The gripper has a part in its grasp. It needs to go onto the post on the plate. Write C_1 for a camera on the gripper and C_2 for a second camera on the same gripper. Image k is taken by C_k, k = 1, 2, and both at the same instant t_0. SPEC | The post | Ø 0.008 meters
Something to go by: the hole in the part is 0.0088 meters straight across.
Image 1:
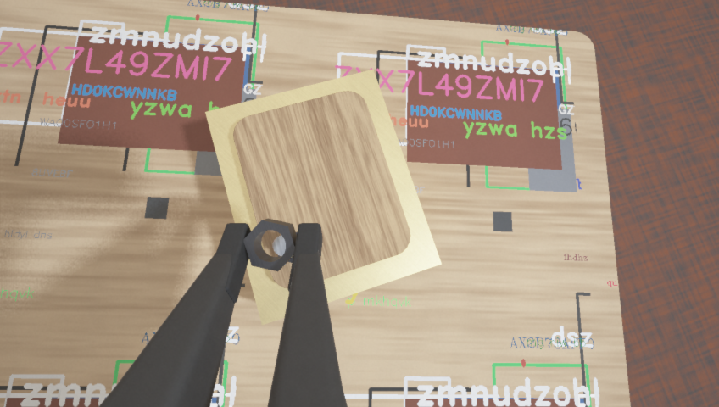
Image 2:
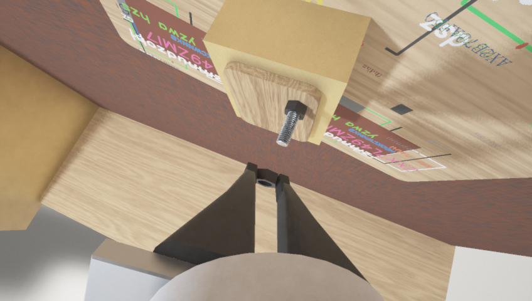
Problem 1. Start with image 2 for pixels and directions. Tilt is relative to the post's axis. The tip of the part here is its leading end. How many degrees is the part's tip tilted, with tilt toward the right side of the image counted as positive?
-6°
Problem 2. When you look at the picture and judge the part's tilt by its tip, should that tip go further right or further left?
The tip should go further right.
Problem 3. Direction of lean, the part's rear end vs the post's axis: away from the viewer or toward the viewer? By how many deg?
Toward, 10°
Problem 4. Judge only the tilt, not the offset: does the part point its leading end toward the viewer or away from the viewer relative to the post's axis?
Away
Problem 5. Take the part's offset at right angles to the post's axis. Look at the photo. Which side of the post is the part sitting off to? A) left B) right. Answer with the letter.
A
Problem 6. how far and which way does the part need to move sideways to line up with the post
1.1 mm right
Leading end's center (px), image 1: x=276, y=242
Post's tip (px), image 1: x=283, y=245
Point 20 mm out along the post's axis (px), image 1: x=272, y=243
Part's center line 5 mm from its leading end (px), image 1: x=271, y=244
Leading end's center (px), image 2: x=267, y=172
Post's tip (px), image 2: x=281, y=144
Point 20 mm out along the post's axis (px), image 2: x=269, y=173
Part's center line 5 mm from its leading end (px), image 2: x=265, y=180
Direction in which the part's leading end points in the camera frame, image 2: [0.27, -0.87, 0.41]
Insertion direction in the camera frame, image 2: [0.38, -0.89, 0.24]
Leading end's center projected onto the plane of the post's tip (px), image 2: x=280, y=143
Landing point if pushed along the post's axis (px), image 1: x=286, y=244
